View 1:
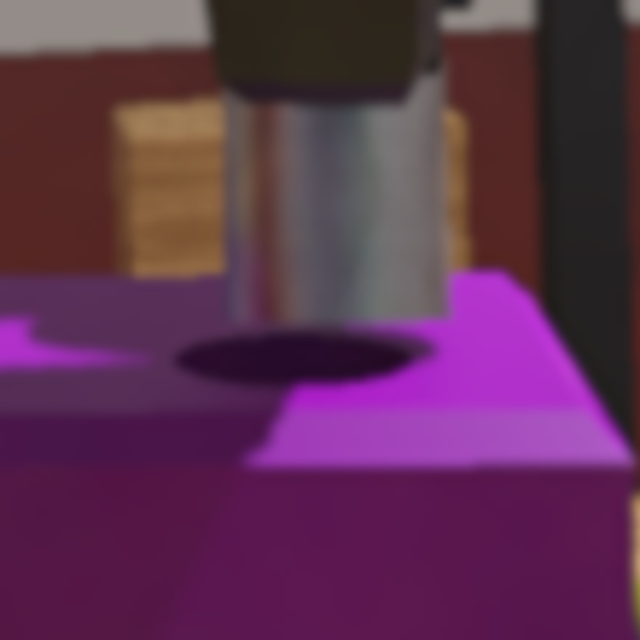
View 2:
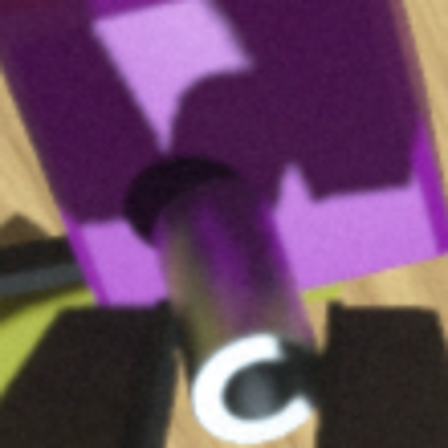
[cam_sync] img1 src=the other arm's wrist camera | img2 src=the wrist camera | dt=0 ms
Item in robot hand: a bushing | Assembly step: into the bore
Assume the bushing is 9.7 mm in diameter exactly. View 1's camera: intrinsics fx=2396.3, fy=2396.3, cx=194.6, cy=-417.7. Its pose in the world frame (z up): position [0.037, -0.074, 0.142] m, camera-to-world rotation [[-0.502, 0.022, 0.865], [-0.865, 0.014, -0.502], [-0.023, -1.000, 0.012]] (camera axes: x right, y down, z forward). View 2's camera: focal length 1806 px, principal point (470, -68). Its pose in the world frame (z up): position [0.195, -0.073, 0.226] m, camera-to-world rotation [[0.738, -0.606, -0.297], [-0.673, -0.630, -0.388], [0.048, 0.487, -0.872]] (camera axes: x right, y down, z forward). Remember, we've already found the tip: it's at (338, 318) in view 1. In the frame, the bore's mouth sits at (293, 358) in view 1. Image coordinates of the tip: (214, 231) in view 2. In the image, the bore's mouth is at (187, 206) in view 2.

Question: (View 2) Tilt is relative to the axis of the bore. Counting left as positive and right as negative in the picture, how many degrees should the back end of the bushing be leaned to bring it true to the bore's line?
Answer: 9°
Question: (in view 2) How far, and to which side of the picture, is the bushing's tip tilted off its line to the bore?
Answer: 9° to the left
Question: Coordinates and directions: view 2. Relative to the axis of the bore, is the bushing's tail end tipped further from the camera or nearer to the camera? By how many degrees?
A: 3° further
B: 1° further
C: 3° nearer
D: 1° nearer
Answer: C
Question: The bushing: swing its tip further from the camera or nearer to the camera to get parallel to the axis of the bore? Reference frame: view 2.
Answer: Nearer
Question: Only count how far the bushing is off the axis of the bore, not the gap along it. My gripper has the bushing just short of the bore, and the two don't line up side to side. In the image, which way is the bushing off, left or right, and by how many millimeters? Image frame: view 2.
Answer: Right, 2.1 mm
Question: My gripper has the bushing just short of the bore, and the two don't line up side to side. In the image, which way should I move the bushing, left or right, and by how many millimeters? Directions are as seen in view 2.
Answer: Left, 2.1 mm
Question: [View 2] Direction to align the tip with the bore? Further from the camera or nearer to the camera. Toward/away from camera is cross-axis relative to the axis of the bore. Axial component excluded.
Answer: Nearer
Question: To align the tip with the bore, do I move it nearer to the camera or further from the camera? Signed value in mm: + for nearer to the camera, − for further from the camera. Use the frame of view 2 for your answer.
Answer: 1.5
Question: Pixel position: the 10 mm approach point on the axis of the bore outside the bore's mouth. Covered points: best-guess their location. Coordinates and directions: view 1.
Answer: (290, 116)
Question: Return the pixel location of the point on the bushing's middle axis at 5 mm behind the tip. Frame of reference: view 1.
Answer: (335, 197)
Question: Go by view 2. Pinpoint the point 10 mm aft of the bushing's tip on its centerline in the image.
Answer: (236, 308)
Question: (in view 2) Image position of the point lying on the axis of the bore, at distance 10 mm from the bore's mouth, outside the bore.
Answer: (186, 288)
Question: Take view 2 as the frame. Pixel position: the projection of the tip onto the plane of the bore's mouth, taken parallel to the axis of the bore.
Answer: (214, 220)
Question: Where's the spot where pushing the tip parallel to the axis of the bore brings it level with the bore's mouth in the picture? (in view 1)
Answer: (339, 349)
